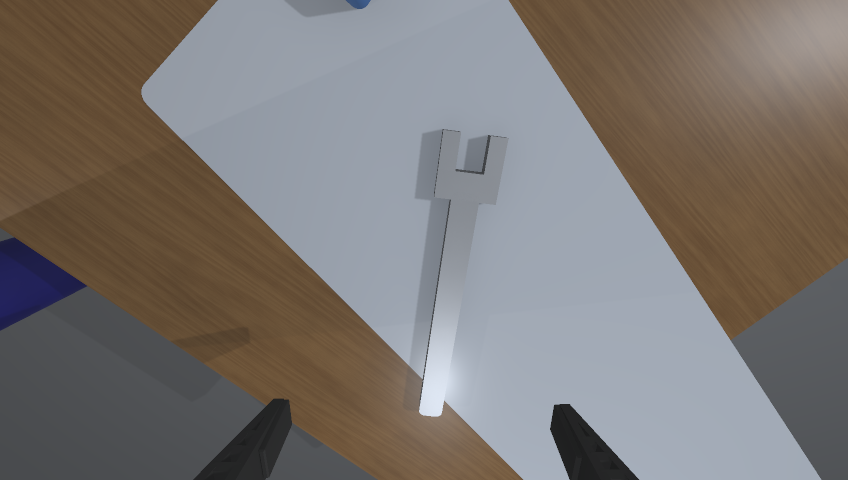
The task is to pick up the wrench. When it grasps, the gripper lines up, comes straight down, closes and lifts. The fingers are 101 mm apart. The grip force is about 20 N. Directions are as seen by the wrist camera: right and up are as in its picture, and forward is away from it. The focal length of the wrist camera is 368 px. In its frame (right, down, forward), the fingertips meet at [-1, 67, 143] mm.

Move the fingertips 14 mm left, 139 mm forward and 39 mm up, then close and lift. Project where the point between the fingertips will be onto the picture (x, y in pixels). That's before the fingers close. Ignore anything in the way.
[404, 277]

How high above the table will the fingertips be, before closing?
3 mm

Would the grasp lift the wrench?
Yes.
